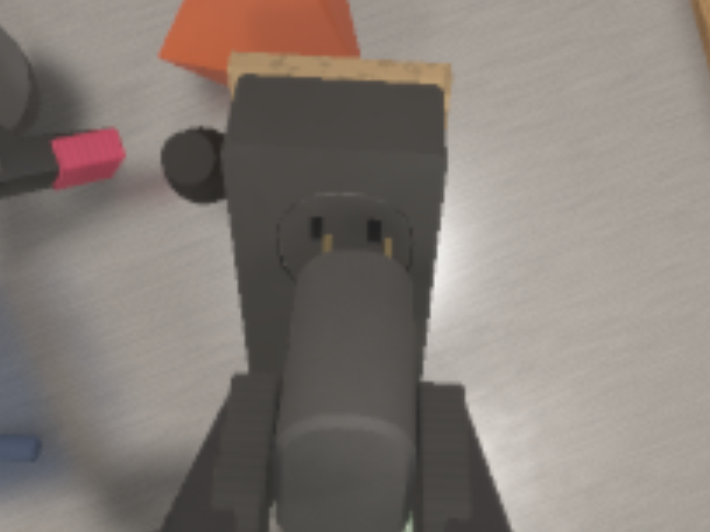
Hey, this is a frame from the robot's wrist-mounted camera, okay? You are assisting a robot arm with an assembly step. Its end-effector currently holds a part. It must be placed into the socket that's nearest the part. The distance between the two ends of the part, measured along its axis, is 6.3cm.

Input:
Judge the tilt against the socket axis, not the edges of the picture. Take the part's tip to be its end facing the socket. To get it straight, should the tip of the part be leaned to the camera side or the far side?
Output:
Lean it 9.3° to the camera side.
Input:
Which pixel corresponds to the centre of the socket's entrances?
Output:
[345, 247]
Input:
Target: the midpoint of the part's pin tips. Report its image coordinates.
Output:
[356, 266]
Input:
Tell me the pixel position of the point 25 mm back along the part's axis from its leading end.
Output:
[351, 341]
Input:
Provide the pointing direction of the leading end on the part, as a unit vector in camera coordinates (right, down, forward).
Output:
[-0.02, -0.64, 0.77]
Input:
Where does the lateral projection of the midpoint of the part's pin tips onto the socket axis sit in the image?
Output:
[344, 269]
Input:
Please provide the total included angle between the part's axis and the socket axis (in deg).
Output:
9.3
